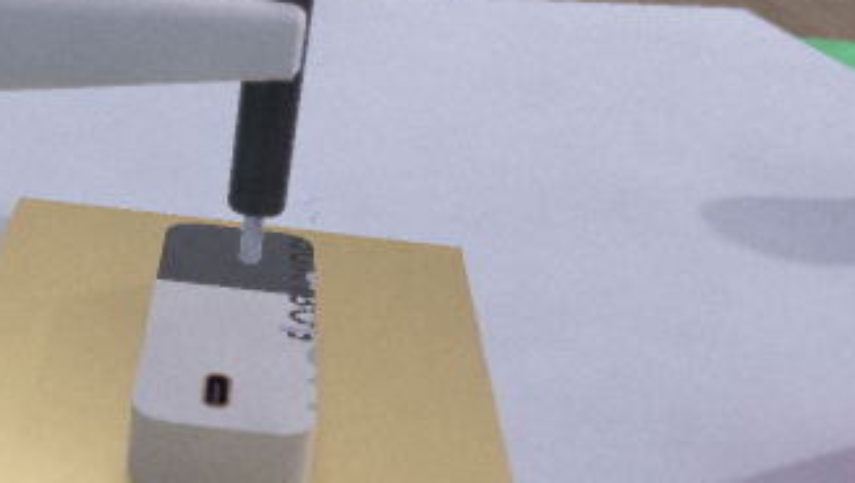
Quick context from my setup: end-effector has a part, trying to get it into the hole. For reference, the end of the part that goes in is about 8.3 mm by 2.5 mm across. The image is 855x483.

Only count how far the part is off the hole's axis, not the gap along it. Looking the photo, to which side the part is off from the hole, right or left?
Right
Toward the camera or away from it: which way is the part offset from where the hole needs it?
Away
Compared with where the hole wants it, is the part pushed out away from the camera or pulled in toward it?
Pushed out
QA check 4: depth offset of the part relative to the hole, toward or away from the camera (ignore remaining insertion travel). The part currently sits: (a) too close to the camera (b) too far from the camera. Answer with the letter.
b
